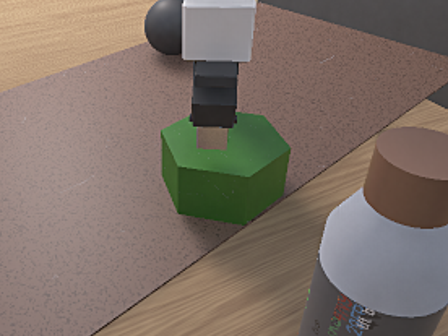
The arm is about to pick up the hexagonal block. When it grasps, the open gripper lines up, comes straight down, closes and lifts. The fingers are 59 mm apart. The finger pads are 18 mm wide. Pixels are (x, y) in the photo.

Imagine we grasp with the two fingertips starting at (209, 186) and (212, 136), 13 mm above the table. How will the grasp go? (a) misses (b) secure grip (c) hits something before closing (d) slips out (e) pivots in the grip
c
